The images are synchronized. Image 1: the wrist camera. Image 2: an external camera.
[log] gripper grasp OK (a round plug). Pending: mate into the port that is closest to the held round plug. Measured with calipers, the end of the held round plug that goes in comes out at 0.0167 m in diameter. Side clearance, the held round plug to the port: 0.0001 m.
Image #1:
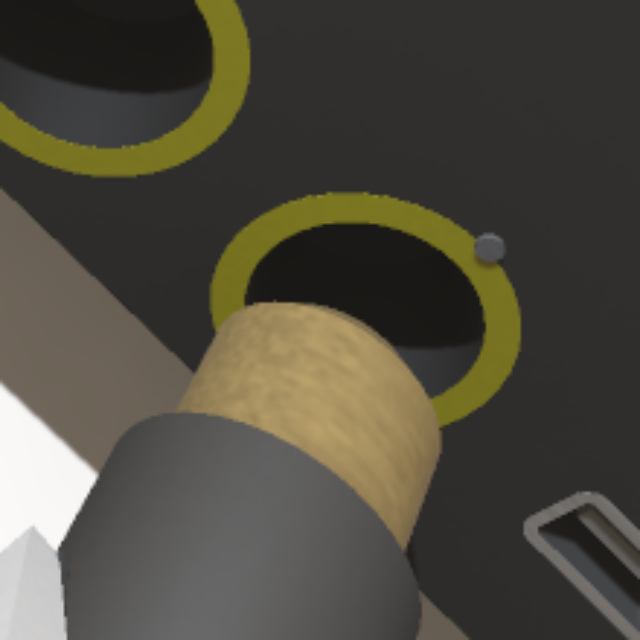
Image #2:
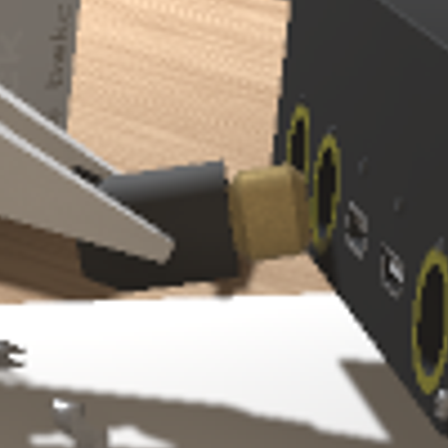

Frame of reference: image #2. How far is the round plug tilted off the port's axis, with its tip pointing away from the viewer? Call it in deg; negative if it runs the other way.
-12
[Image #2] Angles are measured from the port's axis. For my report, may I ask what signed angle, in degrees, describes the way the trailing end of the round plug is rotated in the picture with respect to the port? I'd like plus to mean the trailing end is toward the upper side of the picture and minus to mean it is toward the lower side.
-12°
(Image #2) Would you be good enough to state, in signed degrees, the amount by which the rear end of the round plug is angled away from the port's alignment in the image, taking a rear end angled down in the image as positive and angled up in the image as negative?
+12°
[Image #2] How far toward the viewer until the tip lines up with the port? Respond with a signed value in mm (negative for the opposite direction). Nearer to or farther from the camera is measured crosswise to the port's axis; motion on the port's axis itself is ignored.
0.1
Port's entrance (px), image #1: (363,317)
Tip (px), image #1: (336,371)
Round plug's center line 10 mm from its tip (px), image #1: (282,492)
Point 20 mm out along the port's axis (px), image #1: (346,578)
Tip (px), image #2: (308,207)
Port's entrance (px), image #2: (325,193)
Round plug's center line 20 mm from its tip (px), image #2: (198,223)
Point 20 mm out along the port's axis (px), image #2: (215,184)
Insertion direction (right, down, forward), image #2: [0.97, 0.08, 0.22]
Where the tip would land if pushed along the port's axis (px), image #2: (323,208)
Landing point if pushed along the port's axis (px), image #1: (338,339)
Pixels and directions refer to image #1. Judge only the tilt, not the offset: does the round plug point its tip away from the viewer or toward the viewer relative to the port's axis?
Toward
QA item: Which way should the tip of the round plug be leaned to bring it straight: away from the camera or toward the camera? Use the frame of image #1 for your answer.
The tip should be leaned 4° away from the camera.
